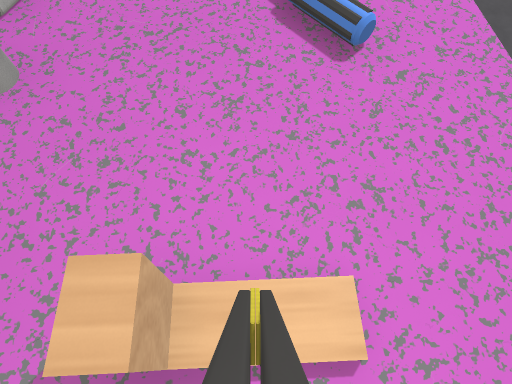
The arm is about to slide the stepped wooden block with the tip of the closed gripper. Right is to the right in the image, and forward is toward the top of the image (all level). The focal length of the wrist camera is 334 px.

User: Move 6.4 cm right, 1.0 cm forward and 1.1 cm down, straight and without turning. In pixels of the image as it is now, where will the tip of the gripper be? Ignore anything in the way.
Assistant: (420, 285)

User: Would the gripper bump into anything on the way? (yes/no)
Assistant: no

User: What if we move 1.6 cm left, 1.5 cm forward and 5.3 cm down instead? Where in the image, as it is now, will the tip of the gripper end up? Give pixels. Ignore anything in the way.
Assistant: (223, 292)

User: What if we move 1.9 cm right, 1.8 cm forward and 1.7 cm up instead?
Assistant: (313, 240)

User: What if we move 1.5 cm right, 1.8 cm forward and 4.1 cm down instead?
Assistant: (287, 280)

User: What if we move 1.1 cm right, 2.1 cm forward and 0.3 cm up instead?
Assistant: (284, 245)

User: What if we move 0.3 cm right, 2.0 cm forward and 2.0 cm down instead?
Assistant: (262, 265)

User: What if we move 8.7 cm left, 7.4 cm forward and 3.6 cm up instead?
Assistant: (9, 73)

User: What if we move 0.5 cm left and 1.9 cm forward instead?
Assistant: (241, 253)
